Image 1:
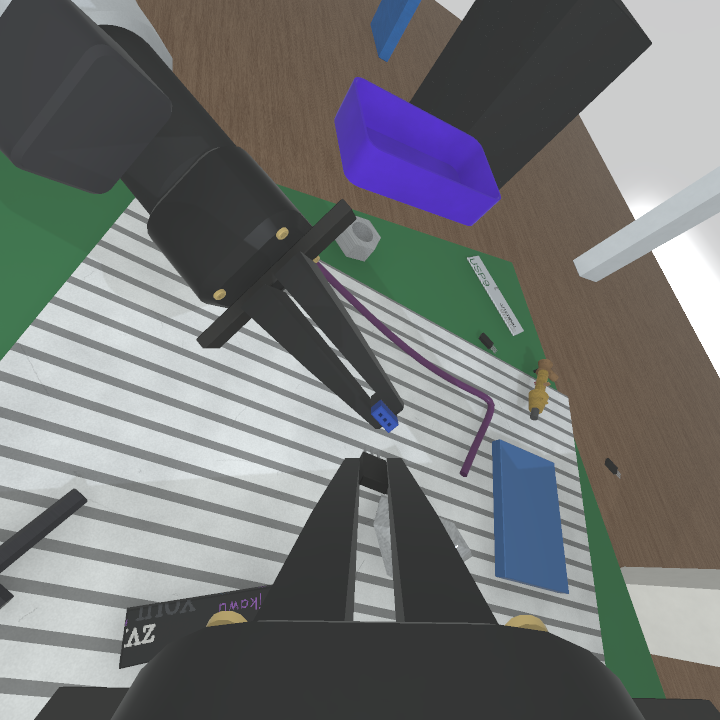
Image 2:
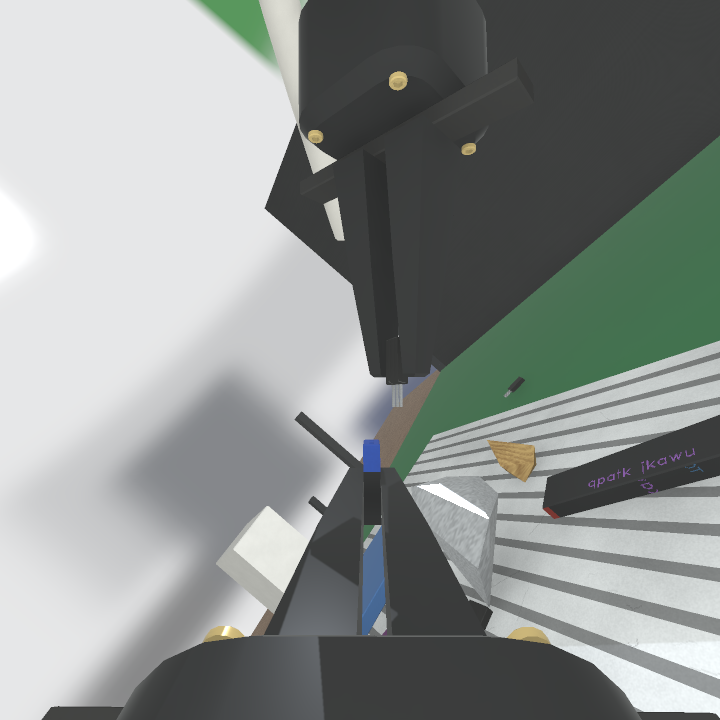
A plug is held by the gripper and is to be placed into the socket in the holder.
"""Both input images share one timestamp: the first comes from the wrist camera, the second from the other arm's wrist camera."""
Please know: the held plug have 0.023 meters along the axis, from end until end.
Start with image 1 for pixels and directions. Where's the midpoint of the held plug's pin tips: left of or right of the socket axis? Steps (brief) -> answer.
Tip at [371, 449], socket at [384, 419]
Gap along the axis ≈ 10.9 mm
Pushed straight in, it lands at [371, 437]
Its miss has a component of 14.2 px left
Scale that way ≈ 2.6 px/mm
Offset = 14.2 / 2.6 = 5.5 mm
So: left
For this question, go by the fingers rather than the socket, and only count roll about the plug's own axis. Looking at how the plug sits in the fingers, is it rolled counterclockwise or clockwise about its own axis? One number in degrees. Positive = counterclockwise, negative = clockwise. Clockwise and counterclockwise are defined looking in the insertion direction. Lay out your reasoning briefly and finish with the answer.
Across its tip, its midline runs from [364, 446] to [378, 452]
Square in the fingers, that would run from [363, 449] to [379, 449]
So it's rolled about 25° clockwise
So: -25
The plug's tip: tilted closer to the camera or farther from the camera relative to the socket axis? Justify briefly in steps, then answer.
Tip at [371, 449]
20 mm back along its center line: [373, 480]
If it were straight, that would be at [371, 477]
The difference has a component of 2.8 px farther from the camera
At about 3.0 px/mm, that's 2.8 / 3.0 = 0.9 mm
Its tail end leans asin(0.9 / 20) = 3° that way, so its tip points closer to the camera
So: closer
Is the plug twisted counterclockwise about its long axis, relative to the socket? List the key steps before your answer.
Across its tip, its midline runs from [364, 446] to [378, 452]
Matched to the socket, that would run from [366, 444] to [376, 455]
So it's rolled about 24° counterclockwise
So: yes
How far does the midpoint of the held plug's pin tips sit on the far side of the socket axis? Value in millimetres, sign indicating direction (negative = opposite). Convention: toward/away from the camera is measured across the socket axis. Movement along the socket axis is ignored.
7.0
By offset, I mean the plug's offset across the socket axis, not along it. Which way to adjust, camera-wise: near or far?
Near.
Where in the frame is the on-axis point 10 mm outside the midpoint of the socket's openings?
[385, 429]
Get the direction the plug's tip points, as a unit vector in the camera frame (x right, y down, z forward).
[-0.01, -0.24, 0.97]
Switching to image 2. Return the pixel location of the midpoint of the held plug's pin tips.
[397, 406]
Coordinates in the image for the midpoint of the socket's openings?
[371, 442]
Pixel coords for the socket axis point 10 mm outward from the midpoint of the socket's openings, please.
[370, 410]
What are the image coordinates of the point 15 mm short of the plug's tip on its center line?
[396, 361]
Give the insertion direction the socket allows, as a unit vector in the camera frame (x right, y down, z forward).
[0.01, 1.00, -0.05]
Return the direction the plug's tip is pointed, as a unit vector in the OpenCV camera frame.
[0.01, 0.99, -0.11]
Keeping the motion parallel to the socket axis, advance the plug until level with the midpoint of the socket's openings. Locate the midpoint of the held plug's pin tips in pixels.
[397, 440]
